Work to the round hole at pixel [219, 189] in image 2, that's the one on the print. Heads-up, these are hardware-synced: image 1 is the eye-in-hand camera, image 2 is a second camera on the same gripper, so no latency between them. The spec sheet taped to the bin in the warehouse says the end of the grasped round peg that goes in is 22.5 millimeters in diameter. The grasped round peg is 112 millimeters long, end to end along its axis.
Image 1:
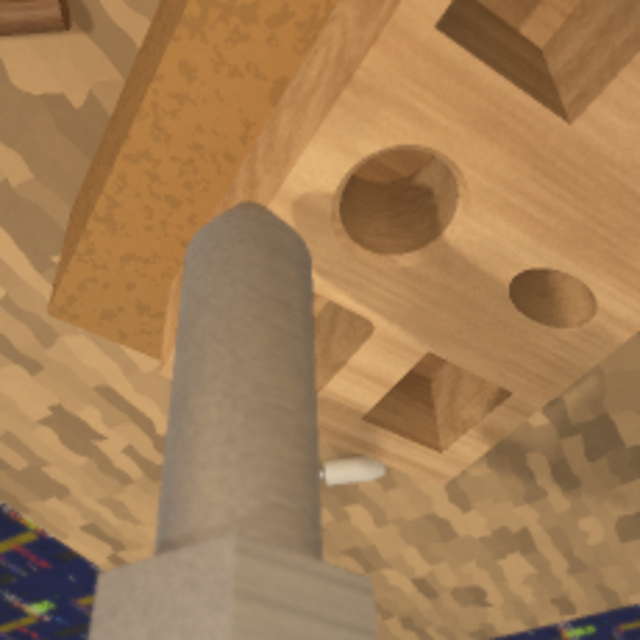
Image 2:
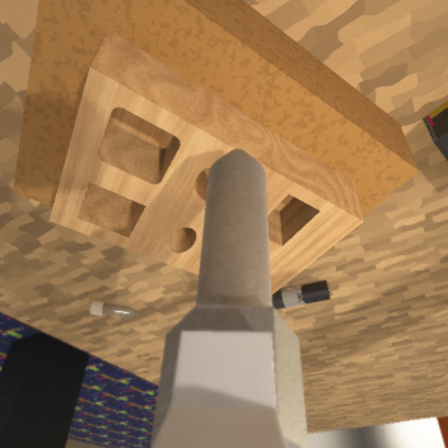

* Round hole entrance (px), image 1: [399, 210]
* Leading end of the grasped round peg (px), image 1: [249, 221]
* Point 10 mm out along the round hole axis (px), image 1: [403, 240]
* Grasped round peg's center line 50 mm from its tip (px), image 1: [243, 423]
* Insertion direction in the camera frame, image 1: [0.00, -0.83, 0.56]
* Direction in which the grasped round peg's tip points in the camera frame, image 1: [0.00, -0.83, 0.56]
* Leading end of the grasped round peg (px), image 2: [237, 158]
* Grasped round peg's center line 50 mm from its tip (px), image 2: [235, 249]
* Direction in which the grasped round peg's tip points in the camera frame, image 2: [0.00, -0.83, 0.56]
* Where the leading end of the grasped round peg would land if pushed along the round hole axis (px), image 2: [238, 134]
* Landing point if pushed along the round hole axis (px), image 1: [251, 169]
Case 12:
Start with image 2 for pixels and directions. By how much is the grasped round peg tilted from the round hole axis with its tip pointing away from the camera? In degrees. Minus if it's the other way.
0
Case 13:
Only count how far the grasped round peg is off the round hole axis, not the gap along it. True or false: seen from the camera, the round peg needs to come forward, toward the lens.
False
